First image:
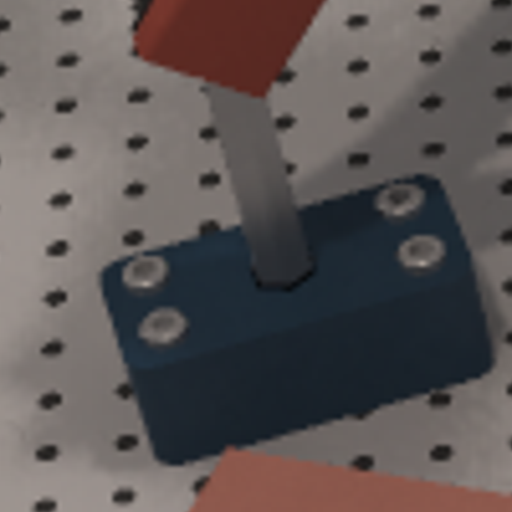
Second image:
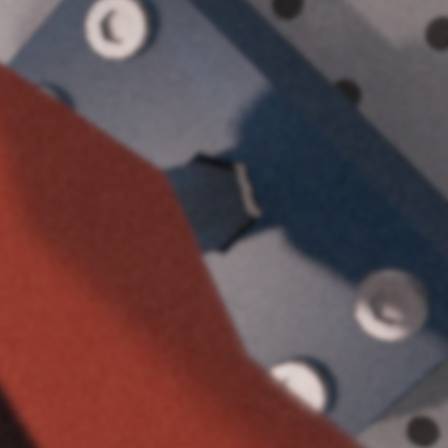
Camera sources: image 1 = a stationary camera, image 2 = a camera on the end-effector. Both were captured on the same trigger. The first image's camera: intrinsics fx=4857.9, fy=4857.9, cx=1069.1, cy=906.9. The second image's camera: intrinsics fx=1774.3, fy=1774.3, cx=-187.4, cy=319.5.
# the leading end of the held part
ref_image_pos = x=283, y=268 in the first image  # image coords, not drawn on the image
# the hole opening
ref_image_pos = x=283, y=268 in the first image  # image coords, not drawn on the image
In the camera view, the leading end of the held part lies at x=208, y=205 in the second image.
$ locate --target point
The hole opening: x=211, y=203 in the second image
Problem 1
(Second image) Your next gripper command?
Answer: It's lined up and straight, so slide it straight in.
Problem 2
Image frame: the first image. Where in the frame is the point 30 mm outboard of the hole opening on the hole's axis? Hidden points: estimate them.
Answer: x=228, y=65
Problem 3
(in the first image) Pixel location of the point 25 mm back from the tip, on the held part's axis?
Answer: x=238, y=100
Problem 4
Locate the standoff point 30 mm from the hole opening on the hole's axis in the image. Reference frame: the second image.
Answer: x=60, y=246
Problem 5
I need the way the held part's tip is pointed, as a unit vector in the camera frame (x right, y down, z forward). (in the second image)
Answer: [0.52, -0.15, 0.84]
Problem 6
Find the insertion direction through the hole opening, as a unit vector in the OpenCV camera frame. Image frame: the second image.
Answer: [0.52, -0.15, 0.84]
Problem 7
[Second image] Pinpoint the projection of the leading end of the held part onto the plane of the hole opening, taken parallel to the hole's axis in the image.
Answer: x=209, y=205
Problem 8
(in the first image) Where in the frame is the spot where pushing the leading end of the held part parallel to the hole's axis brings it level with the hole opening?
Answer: x=283, y=269
